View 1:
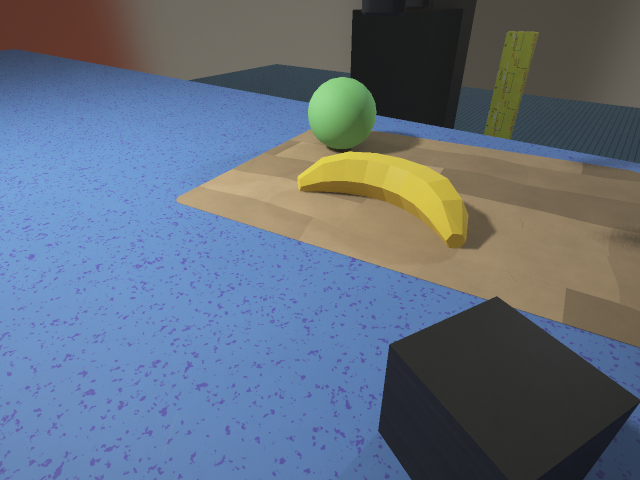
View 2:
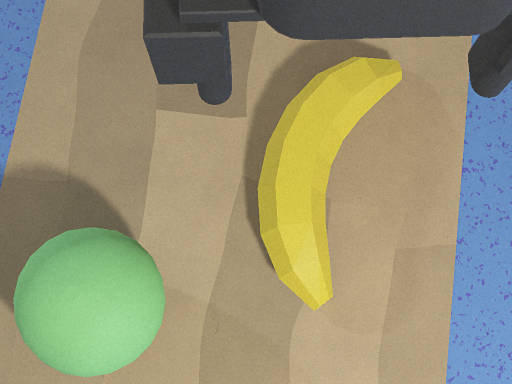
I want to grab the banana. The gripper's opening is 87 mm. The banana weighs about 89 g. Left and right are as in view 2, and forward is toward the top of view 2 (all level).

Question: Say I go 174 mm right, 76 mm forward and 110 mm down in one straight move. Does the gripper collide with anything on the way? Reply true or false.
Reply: true
